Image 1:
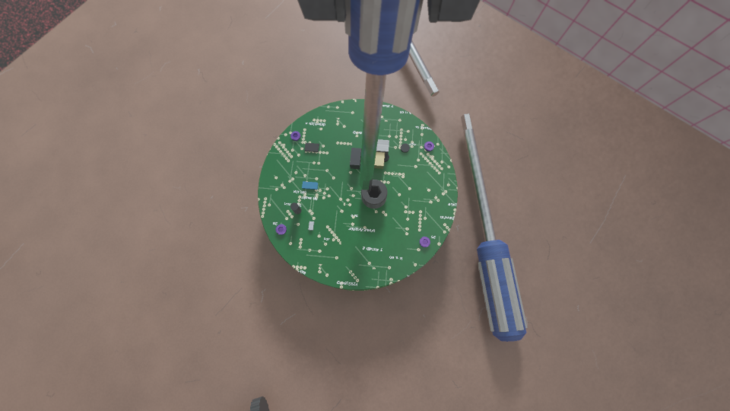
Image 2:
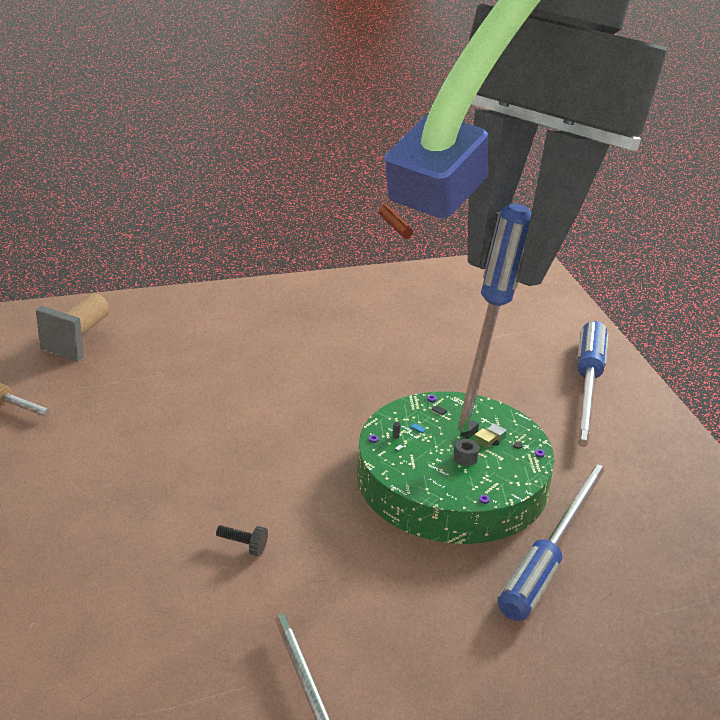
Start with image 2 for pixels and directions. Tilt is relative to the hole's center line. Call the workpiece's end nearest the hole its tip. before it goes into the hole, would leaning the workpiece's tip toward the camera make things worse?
yes

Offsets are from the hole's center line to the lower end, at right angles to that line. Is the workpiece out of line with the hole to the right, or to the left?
left

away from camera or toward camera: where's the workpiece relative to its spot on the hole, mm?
away from camera, 2.5 mm

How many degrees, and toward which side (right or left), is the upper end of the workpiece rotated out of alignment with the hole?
6° to the right

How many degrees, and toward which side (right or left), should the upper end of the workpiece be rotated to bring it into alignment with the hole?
6° to the left

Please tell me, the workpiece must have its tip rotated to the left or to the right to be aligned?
To the right.
